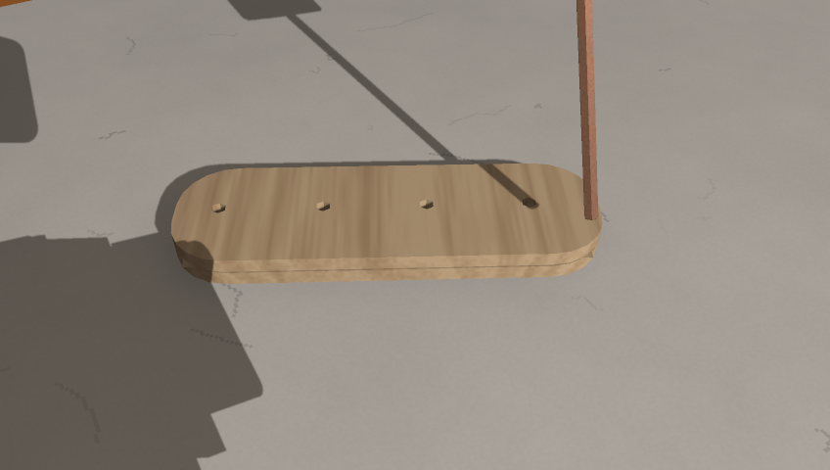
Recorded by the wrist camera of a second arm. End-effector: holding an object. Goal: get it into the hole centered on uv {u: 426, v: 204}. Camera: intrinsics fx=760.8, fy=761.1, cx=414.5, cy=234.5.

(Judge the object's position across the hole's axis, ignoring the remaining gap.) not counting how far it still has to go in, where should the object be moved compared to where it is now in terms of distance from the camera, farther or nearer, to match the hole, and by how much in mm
farther, 8.8 mm
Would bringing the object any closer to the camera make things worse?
Yes
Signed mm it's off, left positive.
-34.8 mm
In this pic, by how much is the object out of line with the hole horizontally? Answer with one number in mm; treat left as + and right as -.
-34.8 mm
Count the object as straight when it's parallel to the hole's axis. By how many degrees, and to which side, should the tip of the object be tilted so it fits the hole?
11° to the left
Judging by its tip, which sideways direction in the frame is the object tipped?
Right
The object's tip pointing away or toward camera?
toward
